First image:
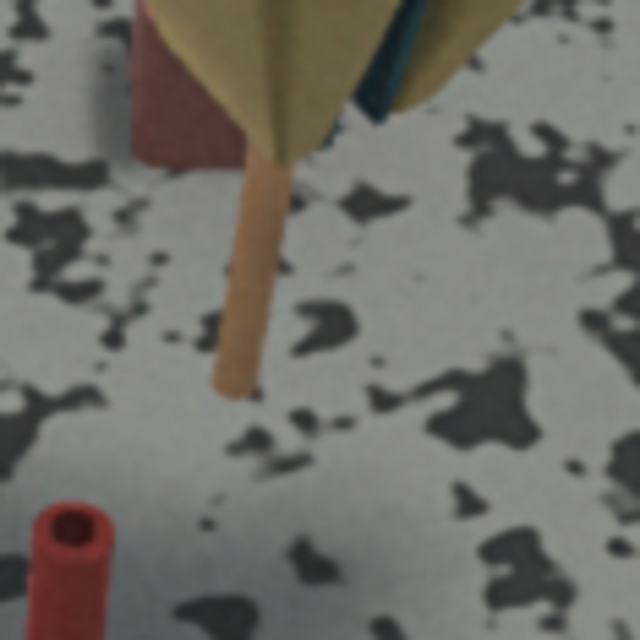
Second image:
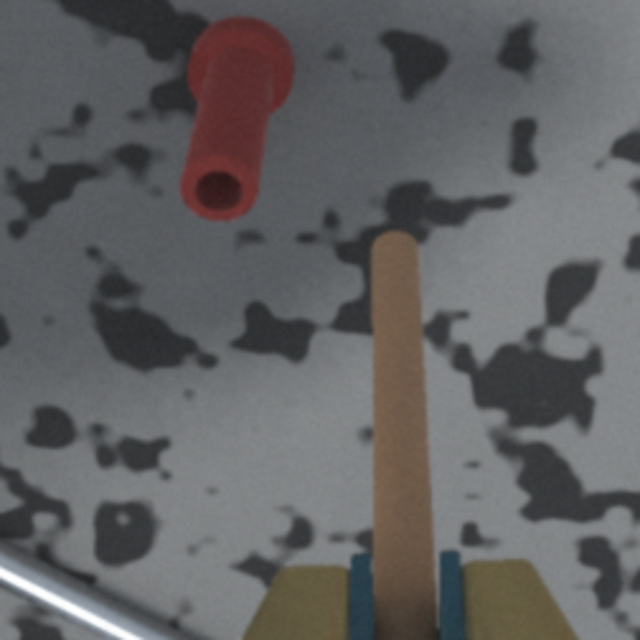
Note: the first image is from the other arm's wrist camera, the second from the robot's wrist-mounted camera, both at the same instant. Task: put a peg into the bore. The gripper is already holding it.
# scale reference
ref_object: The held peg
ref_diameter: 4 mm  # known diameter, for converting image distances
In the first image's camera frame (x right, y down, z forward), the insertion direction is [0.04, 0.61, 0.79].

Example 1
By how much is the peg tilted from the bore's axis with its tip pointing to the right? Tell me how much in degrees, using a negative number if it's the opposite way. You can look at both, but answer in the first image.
-1
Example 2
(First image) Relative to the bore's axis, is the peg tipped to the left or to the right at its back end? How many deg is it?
Right, 1 degree
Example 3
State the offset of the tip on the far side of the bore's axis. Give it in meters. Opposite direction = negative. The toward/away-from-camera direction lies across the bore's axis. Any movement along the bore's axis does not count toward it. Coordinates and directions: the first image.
0.0105
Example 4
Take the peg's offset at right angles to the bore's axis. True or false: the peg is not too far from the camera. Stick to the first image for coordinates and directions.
False
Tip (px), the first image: [234, 386]
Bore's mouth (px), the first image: [73, 528]
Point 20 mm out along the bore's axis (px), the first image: [86, 370]
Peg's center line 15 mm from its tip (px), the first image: [254, 264]
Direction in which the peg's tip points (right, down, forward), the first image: [0.03, 0.60, 0.80]
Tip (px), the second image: [395, 247]
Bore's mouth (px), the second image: [218, 191]
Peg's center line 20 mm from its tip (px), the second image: [400, 418]
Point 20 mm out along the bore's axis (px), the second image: [191, 336]
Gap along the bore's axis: 0.0090 m
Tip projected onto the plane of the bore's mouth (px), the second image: [394, 188]
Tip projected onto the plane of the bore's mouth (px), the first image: [224, 455]
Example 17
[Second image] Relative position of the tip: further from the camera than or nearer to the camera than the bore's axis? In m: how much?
Nearer, 0.0018 m
